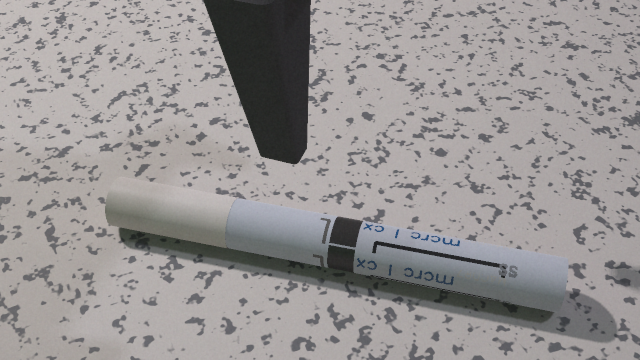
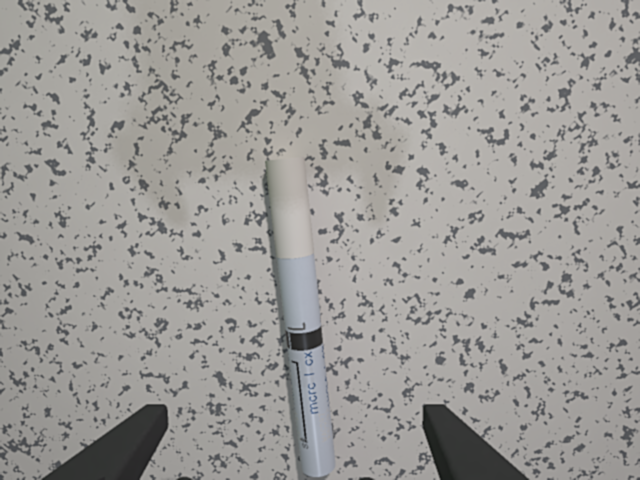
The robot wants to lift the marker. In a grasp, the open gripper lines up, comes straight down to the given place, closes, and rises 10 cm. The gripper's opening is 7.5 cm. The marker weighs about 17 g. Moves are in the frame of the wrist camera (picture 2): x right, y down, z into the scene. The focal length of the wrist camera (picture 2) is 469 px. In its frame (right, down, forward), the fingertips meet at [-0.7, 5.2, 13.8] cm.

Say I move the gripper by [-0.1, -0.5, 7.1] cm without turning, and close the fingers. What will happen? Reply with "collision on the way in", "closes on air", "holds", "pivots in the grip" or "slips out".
holds

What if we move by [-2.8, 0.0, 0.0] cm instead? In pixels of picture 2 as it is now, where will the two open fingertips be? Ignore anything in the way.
[74, 415] and [327, 415]

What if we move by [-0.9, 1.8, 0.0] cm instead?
[138, 476] and [392, 476]
